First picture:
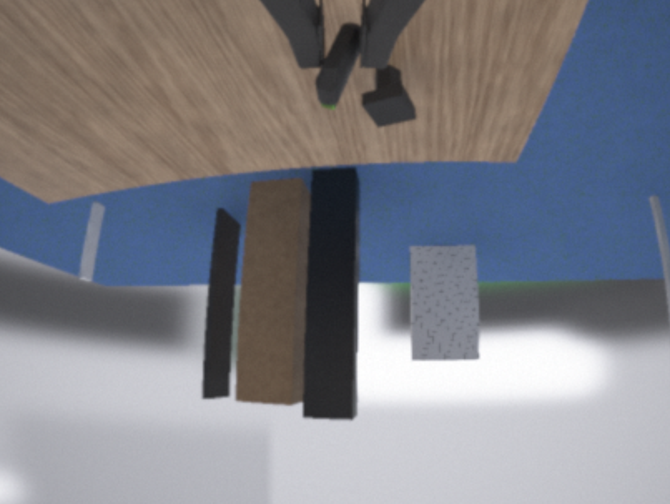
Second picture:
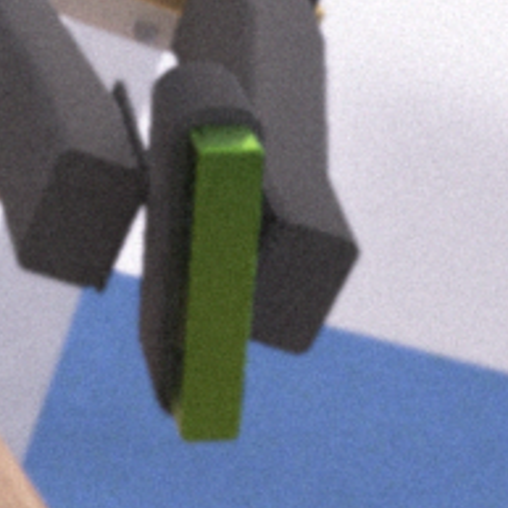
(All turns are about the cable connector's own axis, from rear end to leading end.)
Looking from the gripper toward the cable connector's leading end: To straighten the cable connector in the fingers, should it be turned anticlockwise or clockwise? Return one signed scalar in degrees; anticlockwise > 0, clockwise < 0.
+20.1
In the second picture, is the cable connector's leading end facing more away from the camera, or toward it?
toward
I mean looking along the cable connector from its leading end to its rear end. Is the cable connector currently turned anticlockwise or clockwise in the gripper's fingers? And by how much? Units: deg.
anticlockwise, 20.1°
